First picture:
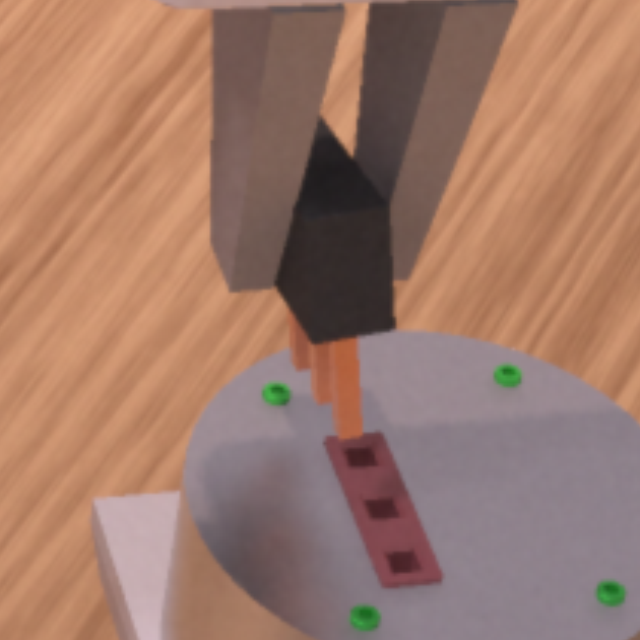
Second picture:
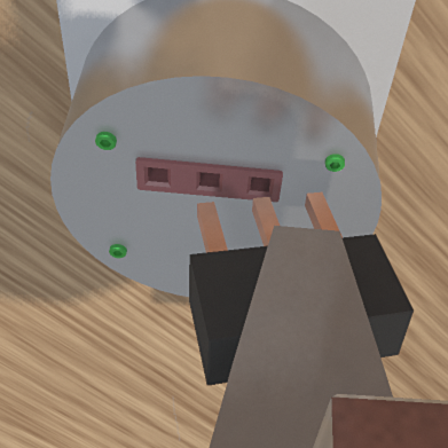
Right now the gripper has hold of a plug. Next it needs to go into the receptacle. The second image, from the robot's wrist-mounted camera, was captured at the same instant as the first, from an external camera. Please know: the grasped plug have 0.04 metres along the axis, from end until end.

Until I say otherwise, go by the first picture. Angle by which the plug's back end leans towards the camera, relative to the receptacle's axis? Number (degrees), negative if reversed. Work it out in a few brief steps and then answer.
If it were straight, the plug would be seen about 50° from end-on
It's seen about 62° from end-on
Its back end leans 62 - 50 = 12° farther from the camera, so its leading end points closer to the camera
Final answer: -12
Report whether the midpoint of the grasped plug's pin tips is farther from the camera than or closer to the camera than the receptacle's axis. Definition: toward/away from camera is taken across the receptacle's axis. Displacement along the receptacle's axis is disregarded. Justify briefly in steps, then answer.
The first picture: leading end at (326, 398), receptacle at (382, 505)
The second picture: leading end at (260, 203), receptacle at (209, 182)
Let g be the gap along the axis, d the offset away from the first picture's camera, and s the offset to the right in the first picture
s ≈ -11.7 mm
In the first picture it looks 14.5 mm out along the axis: 0.76 g + 0.66 d + 0.01 s = 14.5
In the second picture it looks 11.5 mm across the axis (right is positive): 0.94 d - 0.35 s = 11.5
Solving: g = 12.4 mm, d = 7.9 mm
Final answer: Farther
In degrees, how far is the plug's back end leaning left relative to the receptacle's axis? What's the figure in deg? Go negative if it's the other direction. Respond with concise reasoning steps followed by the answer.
Leading end at (326, 398)
30 mm back along its center line: (316, 222)
If it were straight, that would be at (353, 245)
The difference has a component of 41.5 px left
At about 6.61 px/mm, that's 41.5 / 6.61 = 6.3 mm
Its back end leans asin(6.3 / 30) = 12° that way, so its leading end points right
Final answer: 12
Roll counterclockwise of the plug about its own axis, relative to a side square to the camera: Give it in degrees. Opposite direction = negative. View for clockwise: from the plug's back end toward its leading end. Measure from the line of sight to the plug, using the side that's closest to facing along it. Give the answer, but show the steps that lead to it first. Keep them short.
Across its leading end, its midline runs from (315, 400) to (337, 396)
Square to the camera, that would run from (314, 398) to (337, 397)
So it's rolled about 15° counterclockwise
Final answer: 15
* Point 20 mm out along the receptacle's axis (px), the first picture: (401, 406)
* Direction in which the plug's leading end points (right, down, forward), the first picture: [0.04, 0.93, 0.35]
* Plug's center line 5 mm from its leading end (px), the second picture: (266, 219)
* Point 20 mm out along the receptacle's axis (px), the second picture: (201, 248)
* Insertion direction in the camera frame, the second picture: [0.00, -0.77, 0.64]
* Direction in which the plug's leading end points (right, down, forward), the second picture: [-0.27, -0.68, 0.68]
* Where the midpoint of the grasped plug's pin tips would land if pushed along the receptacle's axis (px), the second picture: (262, 163)
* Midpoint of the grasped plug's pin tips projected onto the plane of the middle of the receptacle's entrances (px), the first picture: (315, 458)
